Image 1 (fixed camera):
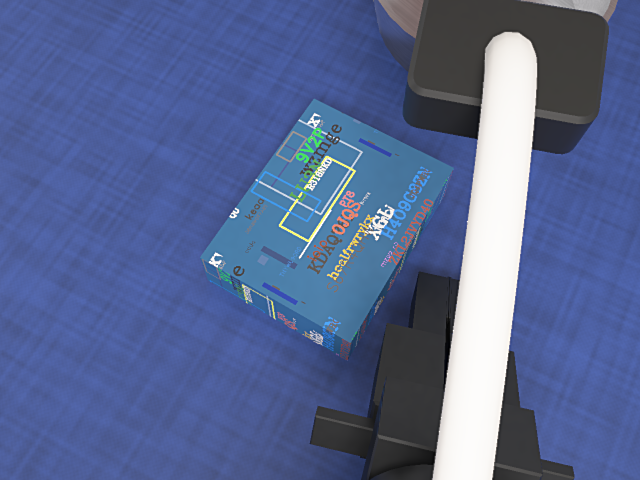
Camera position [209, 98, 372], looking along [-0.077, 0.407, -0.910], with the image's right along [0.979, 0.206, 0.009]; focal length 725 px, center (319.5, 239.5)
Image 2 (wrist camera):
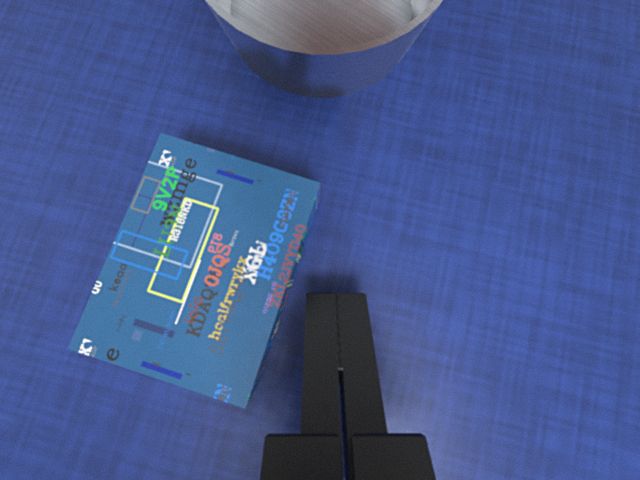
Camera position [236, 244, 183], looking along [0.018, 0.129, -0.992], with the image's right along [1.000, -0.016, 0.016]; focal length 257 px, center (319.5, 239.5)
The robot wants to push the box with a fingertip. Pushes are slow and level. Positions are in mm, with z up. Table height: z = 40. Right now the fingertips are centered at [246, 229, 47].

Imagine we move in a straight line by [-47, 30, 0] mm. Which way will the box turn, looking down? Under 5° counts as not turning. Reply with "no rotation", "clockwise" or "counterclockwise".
counterclockwise

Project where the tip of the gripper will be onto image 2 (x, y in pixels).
[244, 244]

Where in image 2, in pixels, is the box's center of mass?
[213, 262]
